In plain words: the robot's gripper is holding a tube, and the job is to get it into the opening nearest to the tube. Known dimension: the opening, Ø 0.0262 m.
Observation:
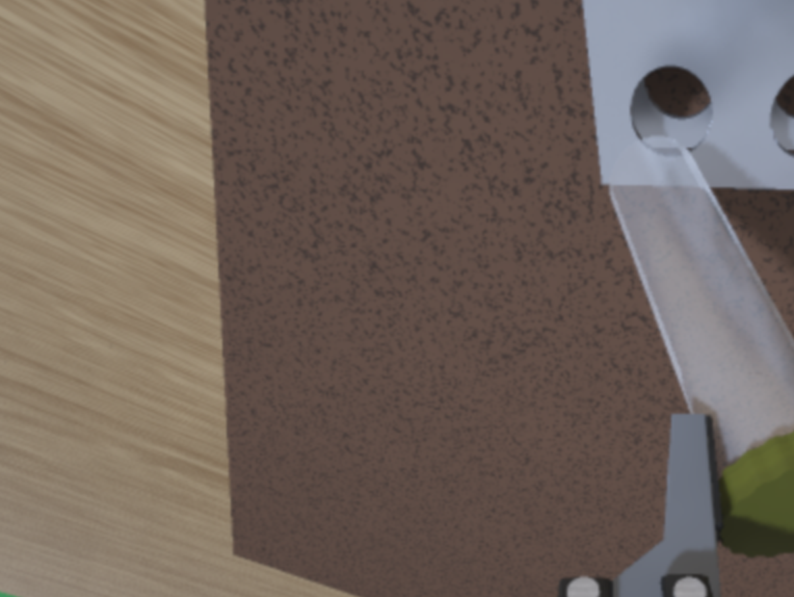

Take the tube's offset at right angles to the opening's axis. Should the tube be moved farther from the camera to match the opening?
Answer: No
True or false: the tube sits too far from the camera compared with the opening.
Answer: True
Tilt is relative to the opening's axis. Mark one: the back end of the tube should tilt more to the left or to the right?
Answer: left
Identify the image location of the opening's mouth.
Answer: (670, 113)
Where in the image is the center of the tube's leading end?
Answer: (652, 181)
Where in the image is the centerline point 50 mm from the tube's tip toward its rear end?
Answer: (701, 288)
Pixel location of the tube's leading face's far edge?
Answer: (642, 218)
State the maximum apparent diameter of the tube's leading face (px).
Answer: 83 px
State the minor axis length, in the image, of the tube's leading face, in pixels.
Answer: 73 px
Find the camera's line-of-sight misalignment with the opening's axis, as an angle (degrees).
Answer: 22.7 degrees
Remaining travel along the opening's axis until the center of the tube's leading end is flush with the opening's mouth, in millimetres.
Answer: 33.6 mm
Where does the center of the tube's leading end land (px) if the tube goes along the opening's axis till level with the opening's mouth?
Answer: (667, 128)
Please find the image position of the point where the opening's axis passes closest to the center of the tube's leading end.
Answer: (656, 165)
